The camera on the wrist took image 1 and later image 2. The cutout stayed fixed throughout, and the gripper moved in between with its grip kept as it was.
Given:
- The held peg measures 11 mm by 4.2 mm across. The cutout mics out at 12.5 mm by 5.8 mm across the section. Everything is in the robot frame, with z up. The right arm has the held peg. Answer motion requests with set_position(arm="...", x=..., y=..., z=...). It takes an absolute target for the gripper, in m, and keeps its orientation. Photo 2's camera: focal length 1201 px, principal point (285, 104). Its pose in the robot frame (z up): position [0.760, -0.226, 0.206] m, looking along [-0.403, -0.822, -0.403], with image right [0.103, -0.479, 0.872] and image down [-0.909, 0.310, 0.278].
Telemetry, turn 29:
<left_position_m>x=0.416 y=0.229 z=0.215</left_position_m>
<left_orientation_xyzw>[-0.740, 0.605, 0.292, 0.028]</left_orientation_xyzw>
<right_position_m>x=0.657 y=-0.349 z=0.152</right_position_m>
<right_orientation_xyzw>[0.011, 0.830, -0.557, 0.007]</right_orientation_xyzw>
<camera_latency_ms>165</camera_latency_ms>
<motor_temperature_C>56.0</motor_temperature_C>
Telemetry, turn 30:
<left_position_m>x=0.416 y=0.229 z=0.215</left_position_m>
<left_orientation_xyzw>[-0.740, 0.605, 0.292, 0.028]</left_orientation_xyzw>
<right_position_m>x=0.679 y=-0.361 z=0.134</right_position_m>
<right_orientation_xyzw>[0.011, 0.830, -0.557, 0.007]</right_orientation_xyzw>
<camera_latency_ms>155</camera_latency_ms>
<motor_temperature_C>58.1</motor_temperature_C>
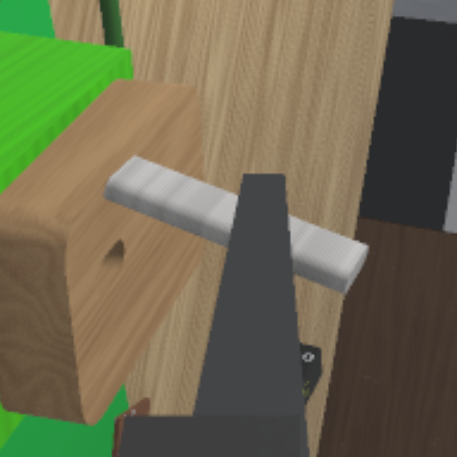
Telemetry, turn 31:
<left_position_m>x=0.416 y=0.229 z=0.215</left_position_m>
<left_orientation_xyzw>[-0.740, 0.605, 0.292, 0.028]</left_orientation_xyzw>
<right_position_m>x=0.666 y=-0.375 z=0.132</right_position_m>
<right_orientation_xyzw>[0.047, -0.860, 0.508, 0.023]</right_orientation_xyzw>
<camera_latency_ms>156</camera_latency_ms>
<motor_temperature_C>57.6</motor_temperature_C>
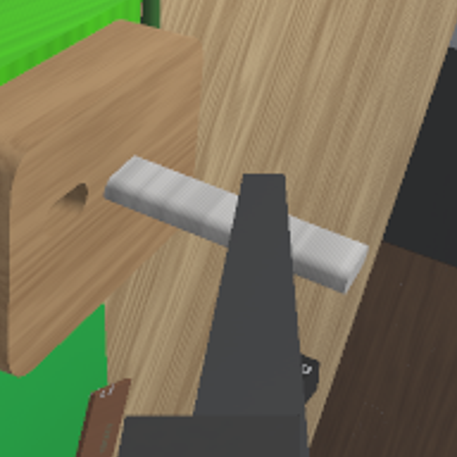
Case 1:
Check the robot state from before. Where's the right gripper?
x=0.666 y=-0.375 z=0.132
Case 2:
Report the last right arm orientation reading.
[0.047, -0.860, 0.508, 0.023]
